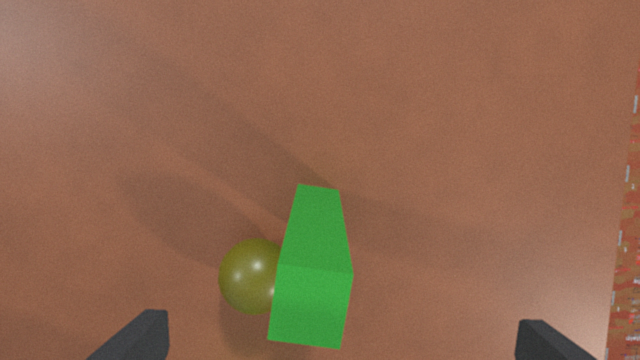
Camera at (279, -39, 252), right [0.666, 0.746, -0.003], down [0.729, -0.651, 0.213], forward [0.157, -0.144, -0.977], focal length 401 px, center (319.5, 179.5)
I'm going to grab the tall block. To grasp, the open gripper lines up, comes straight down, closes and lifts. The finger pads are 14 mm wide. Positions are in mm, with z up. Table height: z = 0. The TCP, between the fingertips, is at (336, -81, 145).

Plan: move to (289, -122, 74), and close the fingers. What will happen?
A finger hits the tall block on the way in.

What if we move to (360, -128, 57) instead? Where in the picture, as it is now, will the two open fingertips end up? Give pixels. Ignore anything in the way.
(201, 318) and (394, 323)

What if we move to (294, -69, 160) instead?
(53, 220) and (485, 232)

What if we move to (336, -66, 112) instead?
(228, 255) and (506, 263)

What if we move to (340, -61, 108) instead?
(248, 249) and (519, 257)
